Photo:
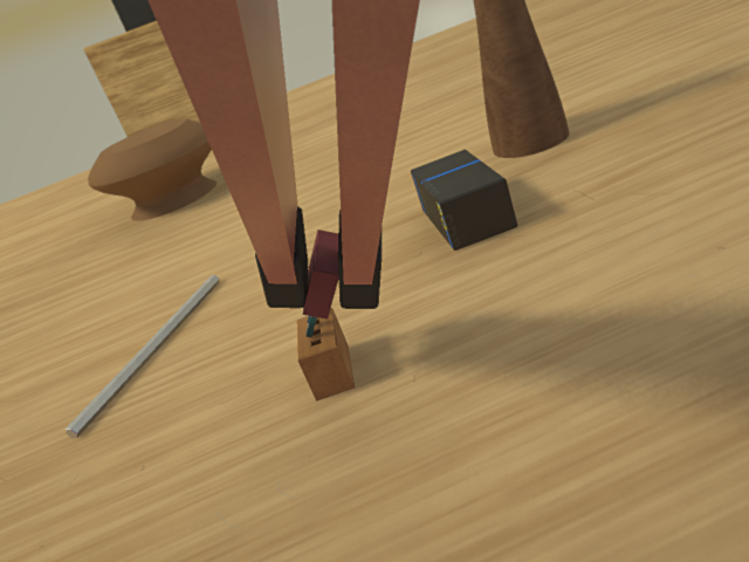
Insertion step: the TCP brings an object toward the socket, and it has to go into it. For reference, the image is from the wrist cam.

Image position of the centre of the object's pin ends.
(310, 321)
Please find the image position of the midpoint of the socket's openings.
(315, 331)
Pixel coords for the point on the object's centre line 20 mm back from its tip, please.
(325, 260)
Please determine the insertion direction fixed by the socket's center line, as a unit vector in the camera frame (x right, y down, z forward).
[0.32, 0.85, 0.42]
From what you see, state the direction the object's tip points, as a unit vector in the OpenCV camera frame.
[-0.24, 0.76, 0.61]
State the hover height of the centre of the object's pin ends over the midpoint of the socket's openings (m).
0.0017 m
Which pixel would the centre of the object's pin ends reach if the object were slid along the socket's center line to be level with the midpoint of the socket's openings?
(312, 326)
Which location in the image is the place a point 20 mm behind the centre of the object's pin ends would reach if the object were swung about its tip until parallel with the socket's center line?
(281, 253)
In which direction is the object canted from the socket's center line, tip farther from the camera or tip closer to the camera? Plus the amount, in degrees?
farther, 22 degrees
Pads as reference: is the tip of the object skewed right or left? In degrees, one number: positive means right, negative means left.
-13
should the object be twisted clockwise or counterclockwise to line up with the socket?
counterclockwise
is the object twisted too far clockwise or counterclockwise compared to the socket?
clockwise
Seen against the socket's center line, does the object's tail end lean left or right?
right
